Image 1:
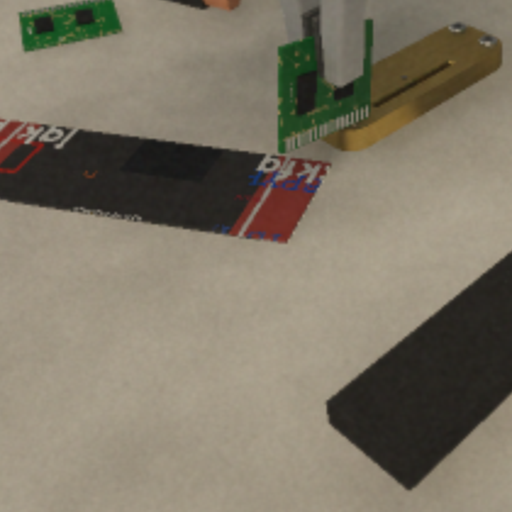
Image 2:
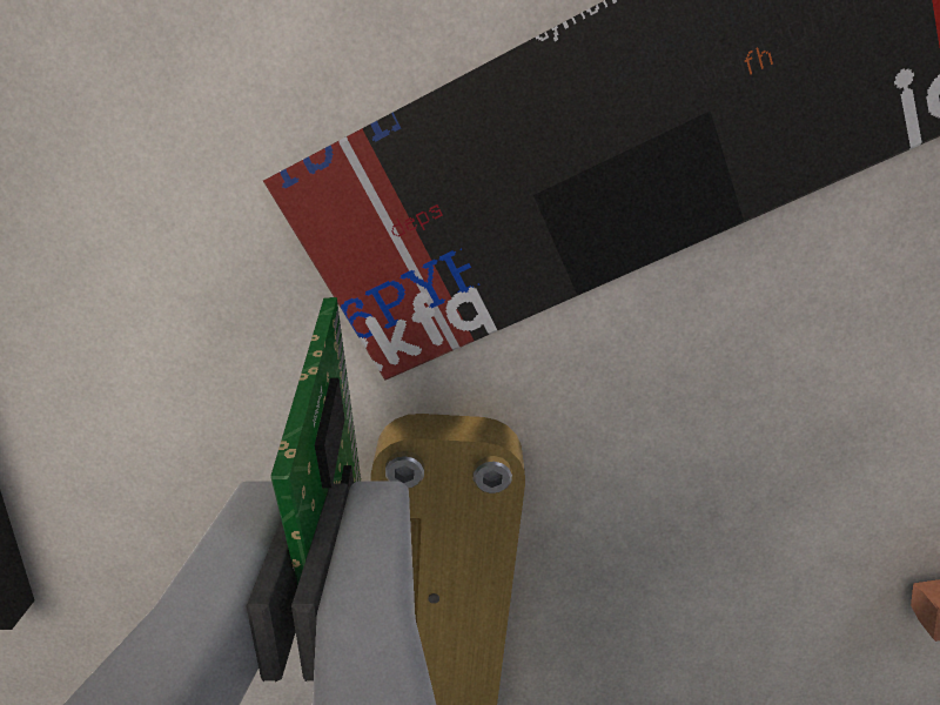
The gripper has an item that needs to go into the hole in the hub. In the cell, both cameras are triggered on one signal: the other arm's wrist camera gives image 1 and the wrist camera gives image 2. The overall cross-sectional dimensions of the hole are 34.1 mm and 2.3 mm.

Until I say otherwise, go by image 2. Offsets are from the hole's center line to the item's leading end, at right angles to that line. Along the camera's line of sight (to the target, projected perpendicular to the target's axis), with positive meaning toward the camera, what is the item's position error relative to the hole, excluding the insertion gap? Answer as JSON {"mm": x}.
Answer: {"mm": 41.5}
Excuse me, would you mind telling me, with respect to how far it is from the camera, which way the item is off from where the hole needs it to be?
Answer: Too near the camera
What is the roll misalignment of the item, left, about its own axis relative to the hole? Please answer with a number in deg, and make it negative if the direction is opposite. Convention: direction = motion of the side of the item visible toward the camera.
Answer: +4
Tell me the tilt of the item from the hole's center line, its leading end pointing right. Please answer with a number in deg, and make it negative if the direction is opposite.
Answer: -4
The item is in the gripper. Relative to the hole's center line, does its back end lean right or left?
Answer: Right
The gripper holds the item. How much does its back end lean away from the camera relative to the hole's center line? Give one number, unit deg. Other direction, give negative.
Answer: +9
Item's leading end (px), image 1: [325, 134]
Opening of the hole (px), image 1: [413, 82]
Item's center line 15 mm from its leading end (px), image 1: [326, 84]
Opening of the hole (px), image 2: [408, 596]
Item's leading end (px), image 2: [345, 401]
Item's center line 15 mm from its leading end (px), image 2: [329, 482]
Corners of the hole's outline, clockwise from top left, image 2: [404, 519], [418, 520], [412, 663], [400, 663]
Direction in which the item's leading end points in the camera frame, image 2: [-0.03, -0.58, 0.82]
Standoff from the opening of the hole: 7.4 mm
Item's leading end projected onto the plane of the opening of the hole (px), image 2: [353, 376]
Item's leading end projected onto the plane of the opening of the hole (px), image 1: [328, 155]
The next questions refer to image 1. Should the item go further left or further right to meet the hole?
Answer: right
